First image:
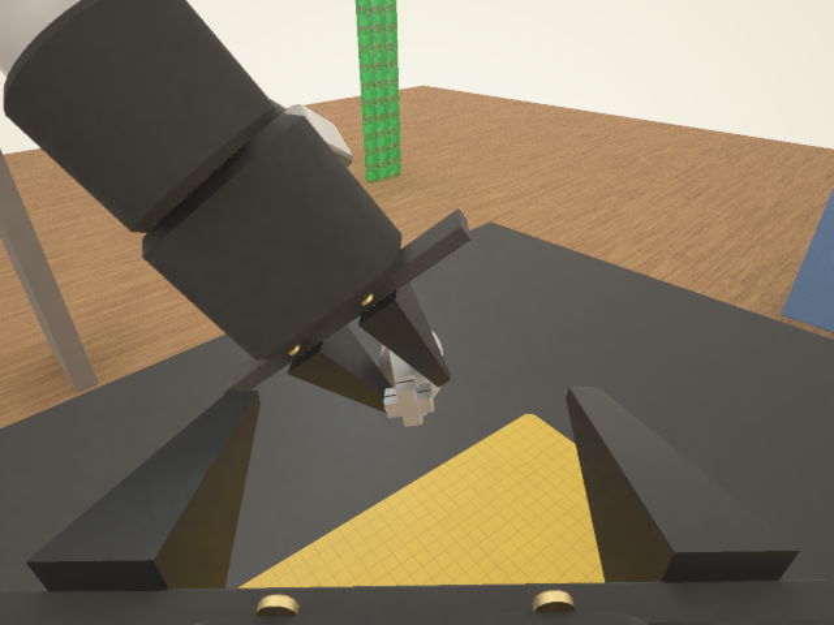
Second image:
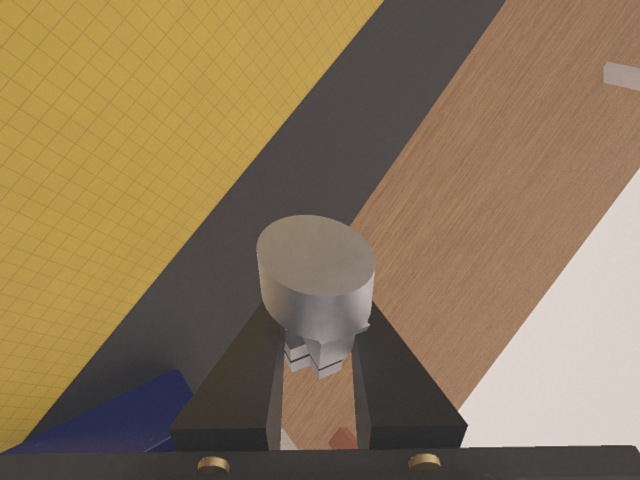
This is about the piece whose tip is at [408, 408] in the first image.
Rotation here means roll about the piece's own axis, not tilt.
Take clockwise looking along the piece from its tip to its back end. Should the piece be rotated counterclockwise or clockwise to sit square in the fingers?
counterclockwise
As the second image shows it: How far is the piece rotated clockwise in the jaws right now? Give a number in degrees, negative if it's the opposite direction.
-26
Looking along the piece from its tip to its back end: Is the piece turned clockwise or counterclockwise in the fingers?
clockwise
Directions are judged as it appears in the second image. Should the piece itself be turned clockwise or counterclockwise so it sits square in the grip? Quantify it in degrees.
26° clockwise
